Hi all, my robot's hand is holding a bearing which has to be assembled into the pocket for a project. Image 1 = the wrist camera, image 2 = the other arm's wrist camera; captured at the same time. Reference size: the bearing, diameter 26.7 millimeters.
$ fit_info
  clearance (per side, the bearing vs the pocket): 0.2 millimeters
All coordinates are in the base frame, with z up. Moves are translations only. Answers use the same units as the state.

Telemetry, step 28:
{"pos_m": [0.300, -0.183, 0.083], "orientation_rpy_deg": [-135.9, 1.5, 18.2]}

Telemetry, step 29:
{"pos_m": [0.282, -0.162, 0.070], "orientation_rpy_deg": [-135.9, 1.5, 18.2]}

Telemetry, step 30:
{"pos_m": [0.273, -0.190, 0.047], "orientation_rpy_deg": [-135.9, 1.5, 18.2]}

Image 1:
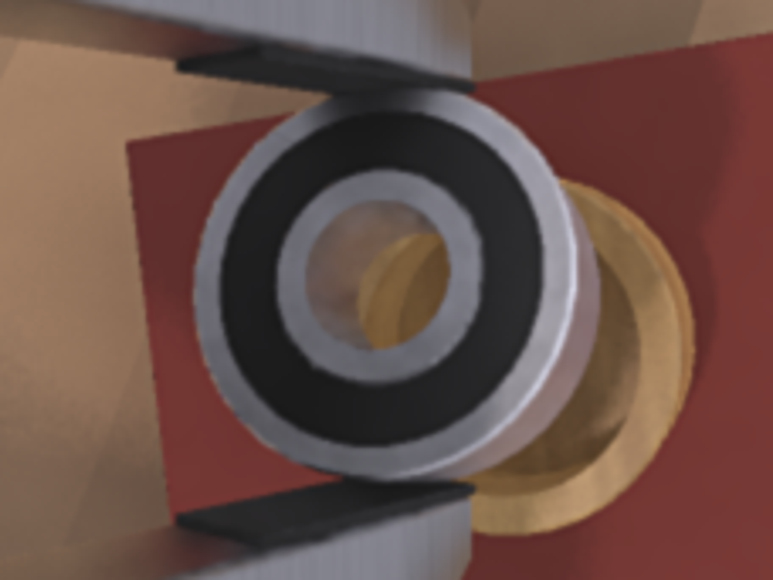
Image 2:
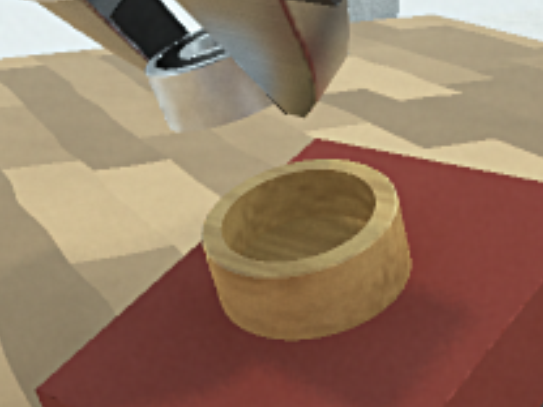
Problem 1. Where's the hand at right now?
[0.273, -0.190, 0.047]

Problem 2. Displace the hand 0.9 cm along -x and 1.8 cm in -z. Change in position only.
[-0.009, 0.000, -0.018]
